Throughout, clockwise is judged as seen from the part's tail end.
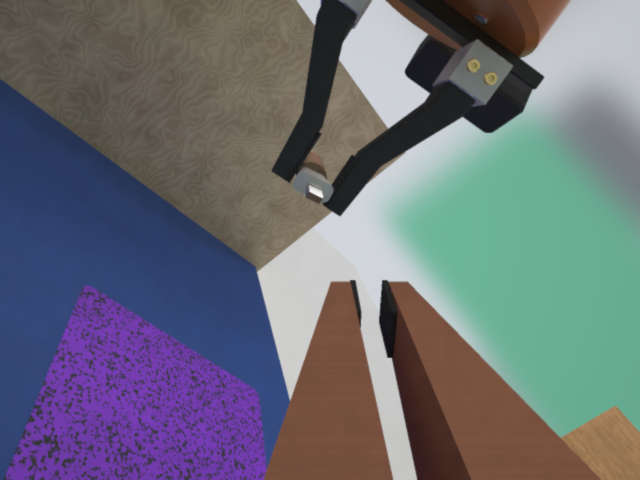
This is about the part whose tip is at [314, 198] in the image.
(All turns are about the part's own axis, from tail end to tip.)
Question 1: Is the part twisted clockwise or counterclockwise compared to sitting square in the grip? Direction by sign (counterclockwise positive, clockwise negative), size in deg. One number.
-6
